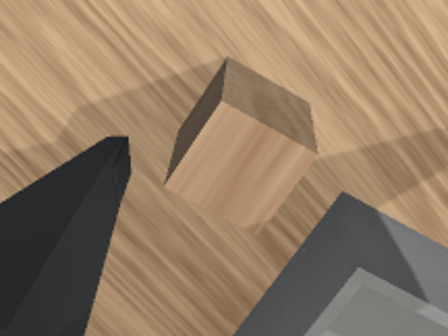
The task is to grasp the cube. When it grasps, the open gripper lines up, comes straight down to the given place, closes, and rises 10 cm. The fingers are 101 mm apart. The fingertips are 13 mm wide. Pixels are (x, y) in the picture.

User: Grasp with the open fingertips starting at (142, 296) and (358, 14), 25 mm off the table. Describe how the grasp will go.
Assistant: It's held firmly, and lifts cleanly.
